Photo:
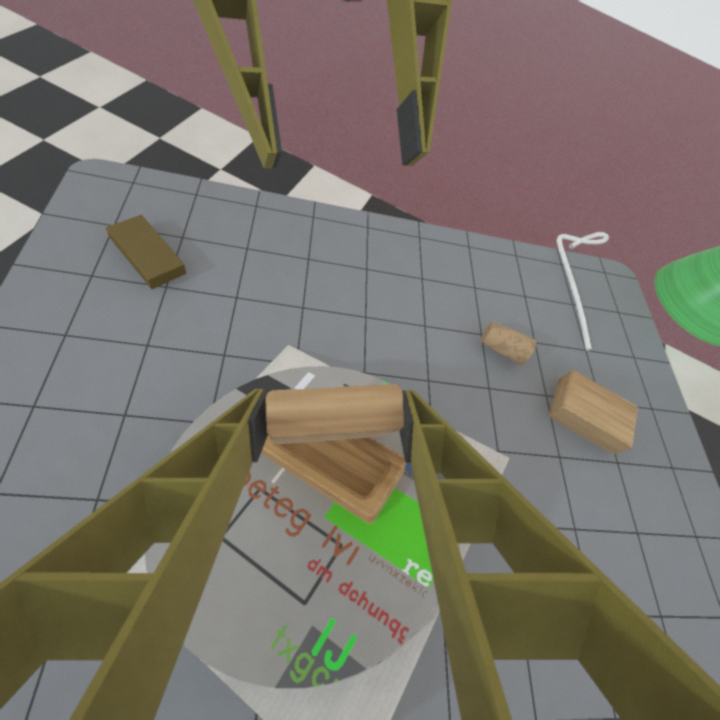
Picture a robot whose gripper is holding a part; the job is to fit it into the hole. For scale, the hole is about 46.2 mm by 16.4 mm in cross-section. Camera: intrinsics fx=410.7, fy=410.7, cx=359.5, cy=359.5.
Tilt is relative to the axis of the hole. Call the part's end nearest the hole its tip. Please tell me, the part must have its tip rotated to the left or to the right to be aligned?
To the right.
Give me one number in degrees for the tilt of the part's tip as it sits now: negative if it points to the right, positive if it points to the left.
+5°
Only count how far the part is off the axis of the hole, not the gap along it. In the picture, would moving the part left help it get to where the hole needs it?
Yes
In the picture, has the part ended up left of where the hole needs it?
No
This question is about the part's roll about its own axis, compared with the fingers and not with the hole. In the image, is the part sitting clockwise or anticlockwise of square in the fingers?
anticlockwise
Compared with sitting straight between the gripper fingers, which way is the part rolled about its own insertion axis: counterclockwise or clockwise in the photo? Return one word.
counterclockwise
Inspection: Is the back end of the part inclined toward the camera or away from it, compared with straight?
The back end is inclined 25° toward the camera.
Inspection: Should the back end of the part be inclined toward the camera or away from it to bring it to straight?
The back end should be inclined 25° away from the camera.
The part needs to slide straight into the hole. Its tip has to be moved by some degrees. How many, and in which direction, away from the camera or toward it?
25 degrees, toward the camera.
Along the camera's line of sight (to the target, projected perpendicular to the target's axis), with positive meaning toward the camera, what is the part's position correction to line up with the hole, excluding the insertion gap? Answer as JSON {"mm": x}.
{"mm": 7.5}
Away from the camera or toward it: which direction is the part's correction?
Toward the camera.
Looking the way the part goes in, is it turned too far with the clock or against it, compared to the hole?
Against it
